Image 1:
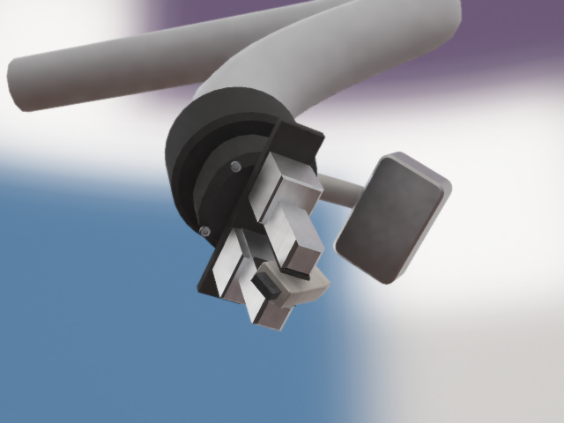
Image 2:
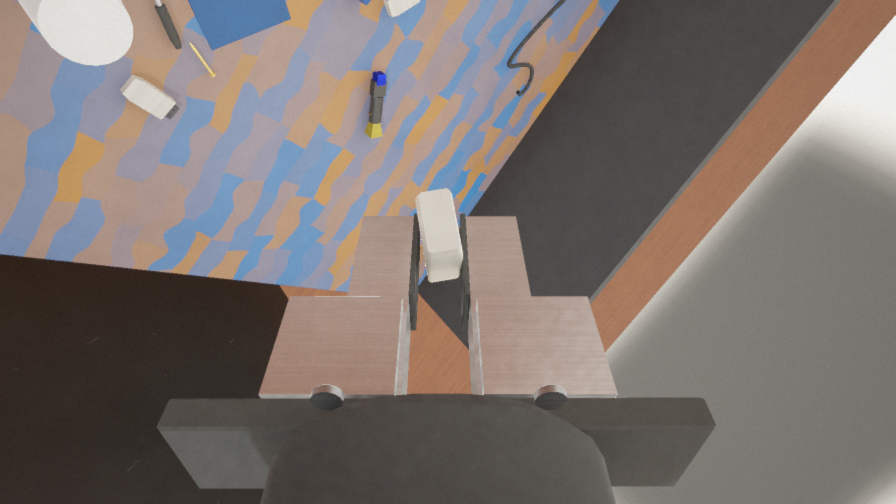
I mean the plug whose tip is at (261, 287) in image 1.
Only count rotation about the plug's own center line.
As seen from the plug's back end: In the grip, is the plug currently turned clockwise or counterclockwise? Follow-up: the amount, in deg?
Counterclockwise, 9.9°
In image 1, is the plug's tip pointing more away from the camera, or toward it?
Toward
